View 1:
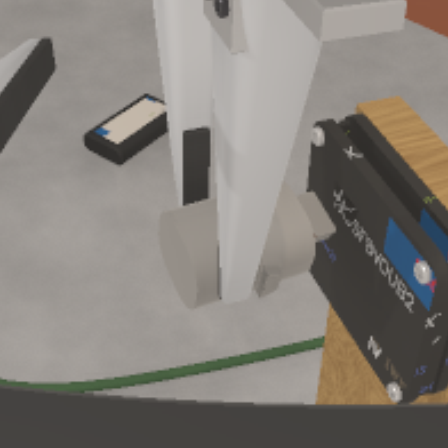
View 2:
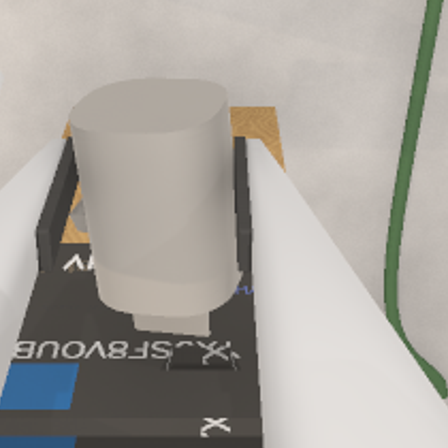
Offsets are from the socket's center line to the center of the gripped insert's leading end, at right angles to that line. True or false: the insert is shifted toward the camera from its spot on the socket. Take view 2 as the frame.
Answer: True
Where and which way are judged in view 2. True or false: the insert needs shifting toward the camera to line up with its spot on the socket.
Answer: False
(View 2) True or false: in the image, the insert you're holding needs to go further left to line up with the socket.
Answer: False
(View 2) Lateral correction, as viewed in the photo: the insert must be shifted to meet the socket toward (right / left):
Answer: Right
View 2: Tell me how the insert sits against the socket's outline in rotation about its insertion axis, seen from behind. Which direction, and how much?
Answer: Clockwise, 15.4 degrees
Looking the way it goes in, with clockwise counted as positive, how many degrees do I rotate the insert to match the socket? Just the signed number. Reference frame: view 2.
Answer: -15.4
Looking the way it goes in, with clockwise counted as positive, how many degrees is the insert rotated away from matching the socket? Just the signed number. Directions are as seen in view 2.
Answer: +15.4
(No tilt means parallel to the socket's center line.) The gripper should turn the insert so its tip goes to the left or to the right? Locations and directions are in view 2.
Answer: So the tip goes to the left.
